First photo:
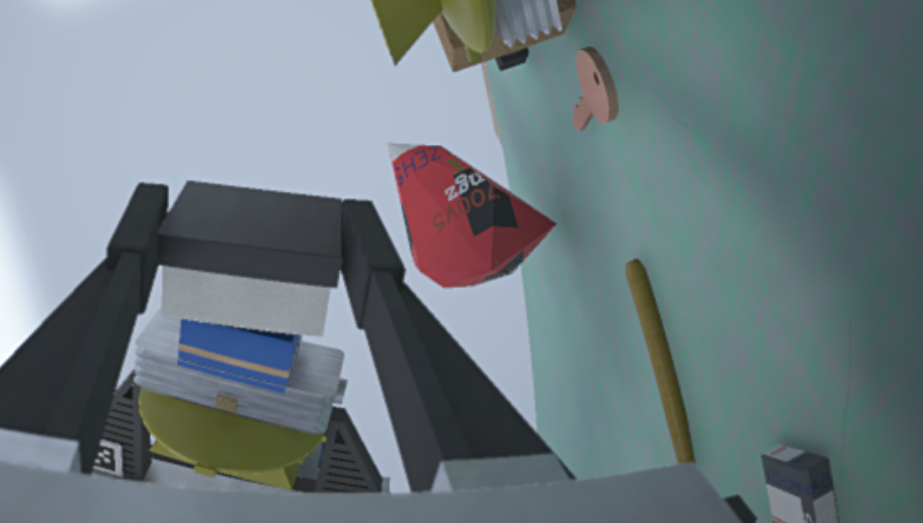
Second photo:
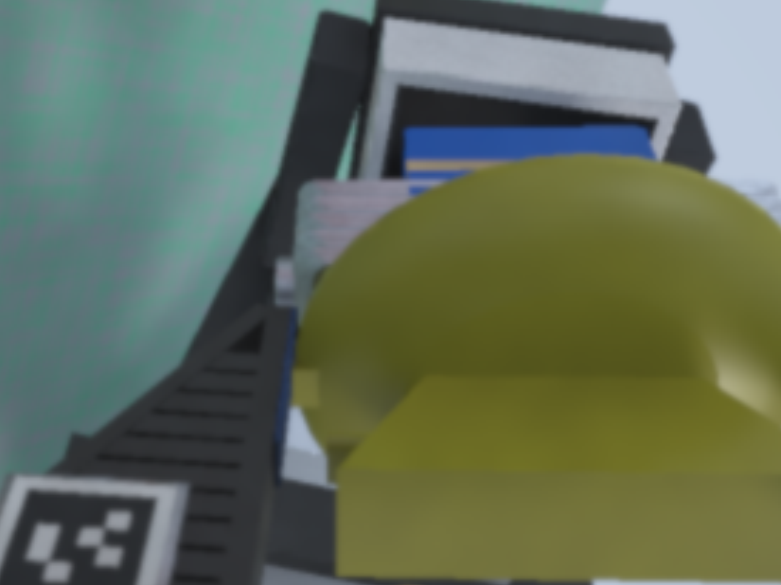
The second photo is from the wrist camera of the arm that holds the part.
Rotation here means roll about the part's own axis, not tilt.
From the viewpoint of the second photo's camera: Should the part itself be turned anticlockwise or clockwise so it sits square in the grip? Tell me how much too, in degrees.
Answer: 2° clockwise
